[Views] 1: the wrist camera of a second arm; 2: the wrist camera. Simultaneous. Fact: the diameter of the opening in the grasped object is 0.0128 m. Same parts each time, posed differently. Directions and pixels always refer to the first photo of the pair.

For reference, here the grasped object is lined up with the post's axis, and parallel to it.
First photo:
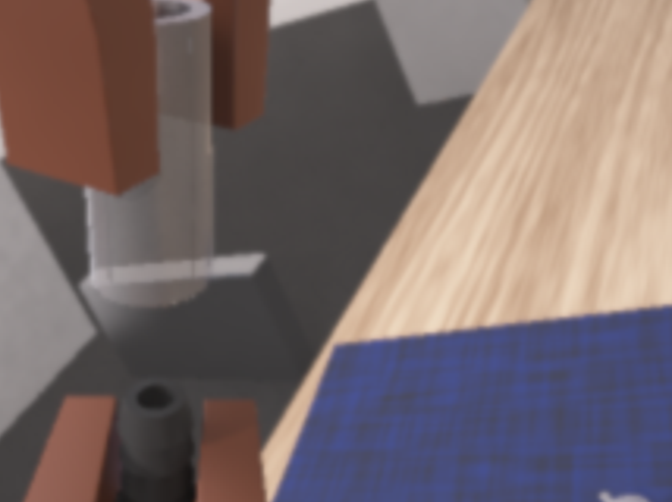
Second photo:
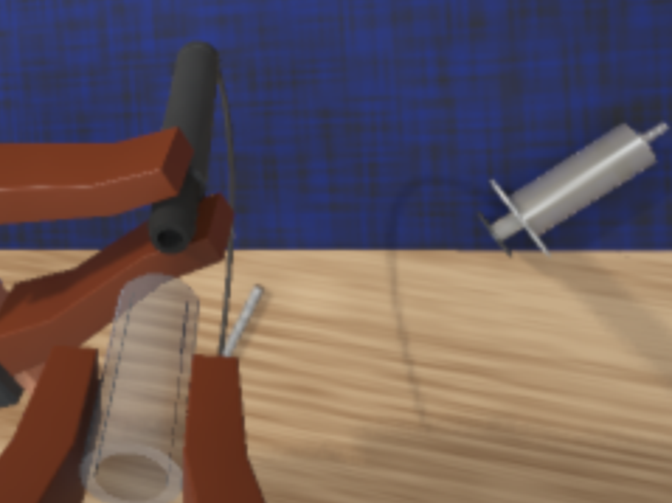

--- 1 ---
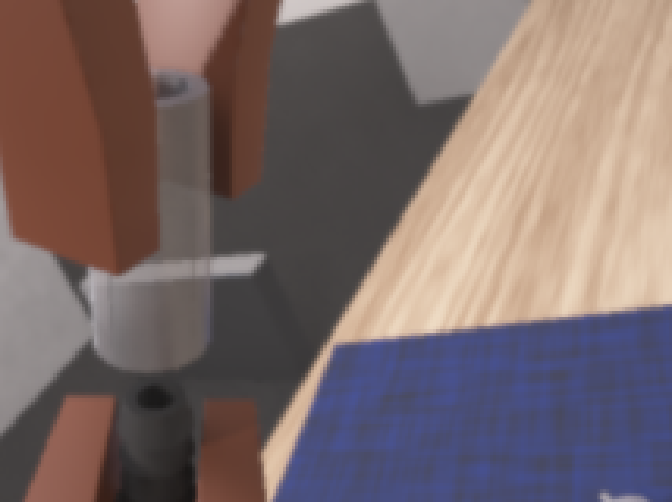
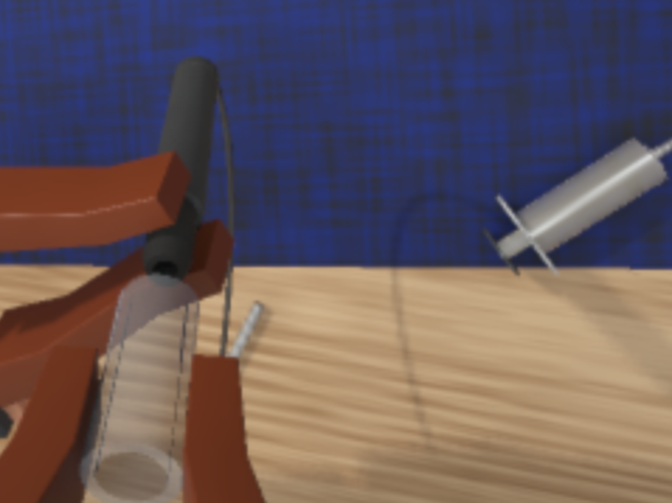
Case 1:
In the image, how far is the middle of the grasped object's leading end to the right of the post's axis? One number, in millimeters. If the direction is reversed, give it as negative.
0

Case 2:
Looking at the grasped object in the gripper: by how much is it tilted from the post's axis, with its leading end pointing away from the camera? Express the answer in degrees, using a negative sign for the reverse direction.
0

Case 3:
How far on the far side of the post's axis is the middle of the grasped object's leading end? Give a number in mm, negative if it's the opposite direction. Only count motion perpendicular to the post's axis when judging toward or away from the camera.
0

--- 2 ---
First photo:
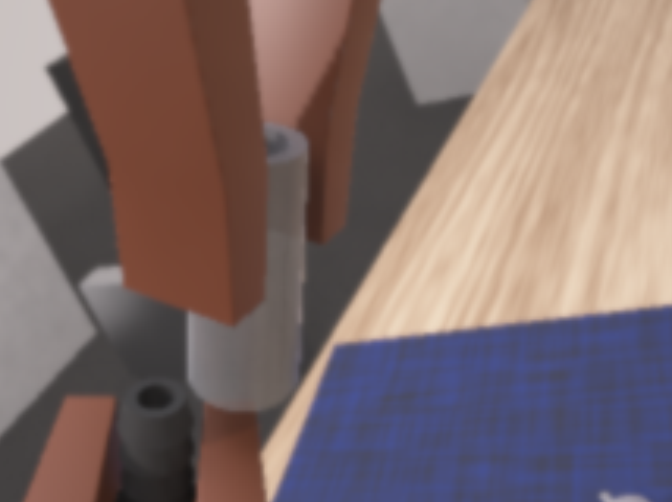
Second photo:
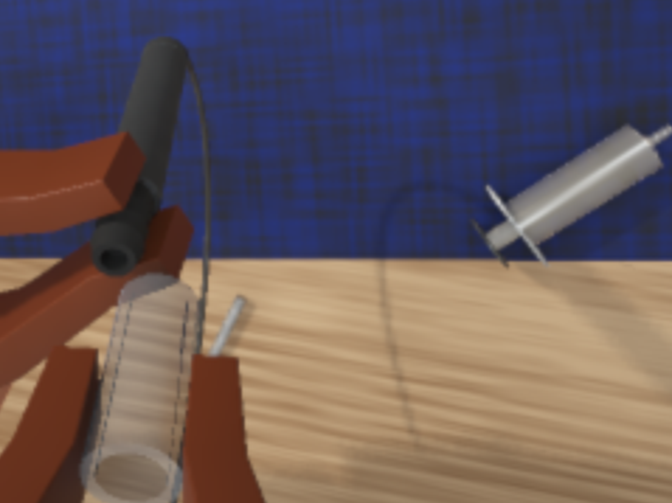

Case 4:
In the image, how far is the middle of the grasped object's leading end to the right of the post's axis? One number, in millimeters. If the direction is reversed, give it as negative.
14

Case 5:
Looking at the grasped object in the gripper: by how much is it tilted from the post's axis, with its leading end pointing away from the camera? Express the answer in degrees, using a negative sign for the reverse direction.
0

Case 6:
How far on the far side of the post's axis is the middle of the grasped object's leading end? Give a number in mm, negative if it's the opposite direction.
2

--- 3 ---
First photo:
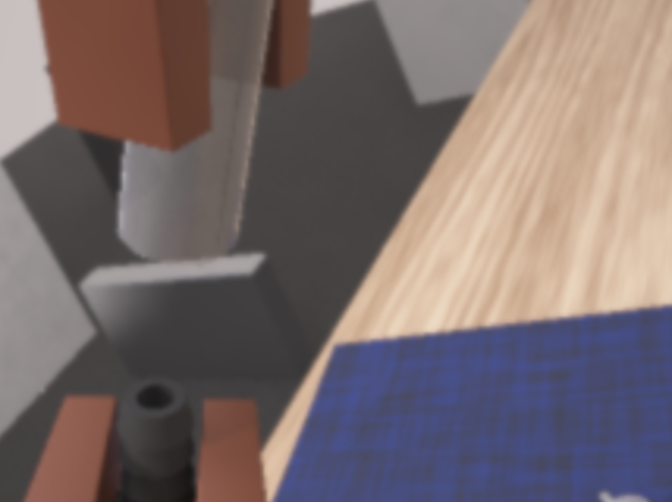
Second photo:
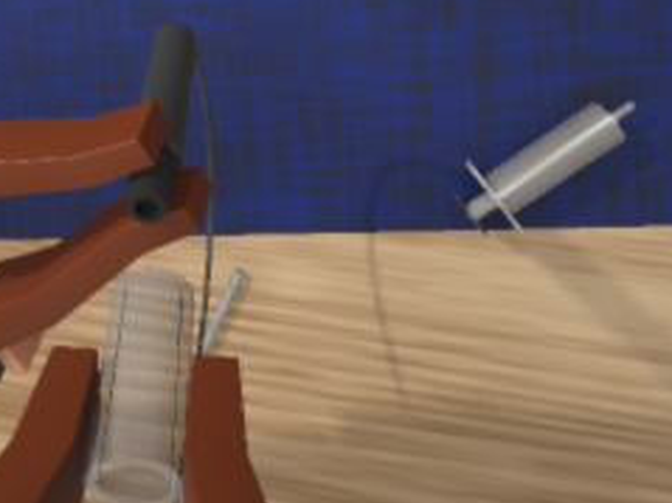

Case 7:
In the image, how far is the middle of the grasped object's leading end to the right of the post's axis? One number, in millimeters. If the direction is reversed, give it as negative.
4

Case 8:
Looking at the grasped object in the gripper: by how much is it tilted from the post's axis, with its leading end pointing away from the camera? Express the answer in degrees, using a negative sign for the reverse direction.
4

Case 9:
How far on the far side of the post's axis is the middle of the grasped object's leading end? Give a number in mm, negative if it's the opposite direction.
2

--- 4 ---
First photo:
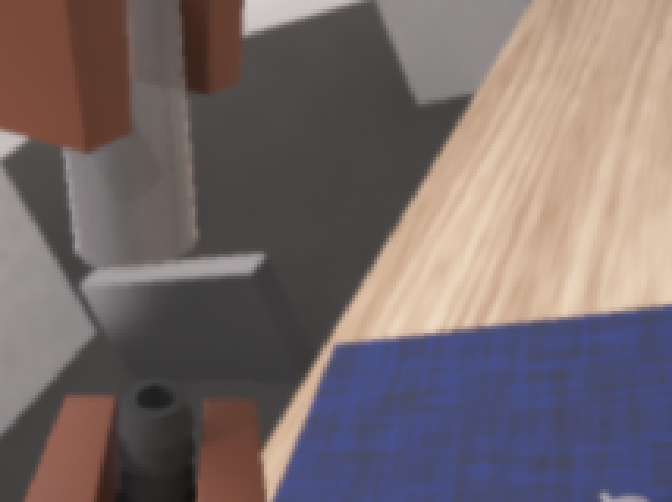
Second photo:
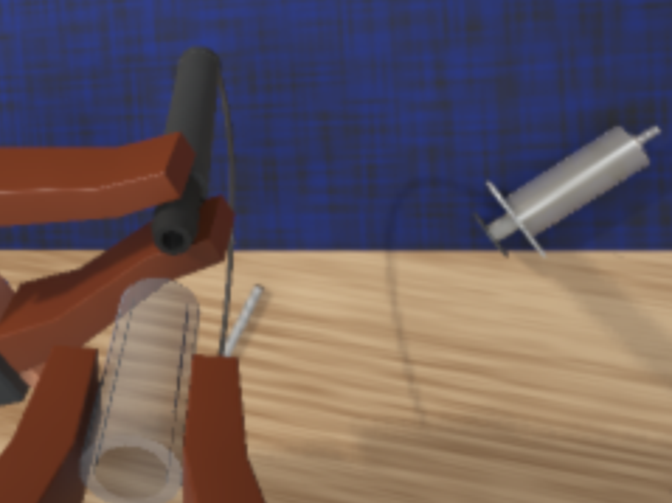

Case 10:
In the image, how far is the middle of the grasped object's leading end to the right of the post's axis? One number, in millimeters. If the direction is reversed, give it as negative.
-2

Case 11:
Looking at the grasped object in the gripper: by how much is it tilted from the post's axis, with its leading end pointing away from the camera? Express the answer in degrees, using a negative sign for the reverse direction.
-2

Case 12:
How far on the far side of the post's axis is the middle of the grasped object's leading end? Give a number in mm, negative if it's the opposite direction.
2

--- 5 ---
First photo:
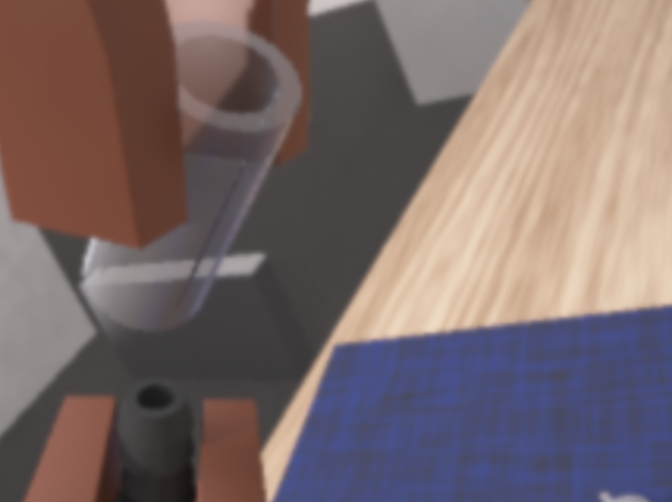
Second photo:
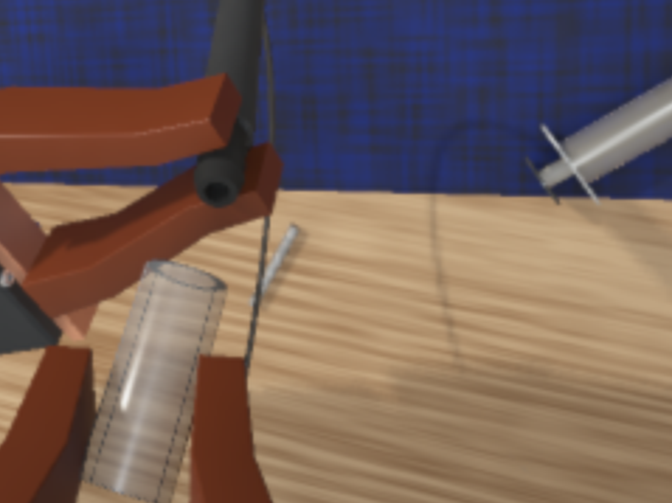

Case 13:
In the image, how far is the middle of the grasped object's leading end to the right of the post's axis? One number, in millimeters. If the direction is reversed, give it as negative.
-1

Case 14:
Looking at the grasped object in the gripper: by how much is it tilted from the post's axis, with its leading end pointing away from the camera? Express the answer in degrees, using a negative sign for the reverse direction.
26

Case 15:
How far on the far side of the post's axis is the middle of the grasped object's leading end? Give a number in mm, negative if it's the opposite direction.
-4
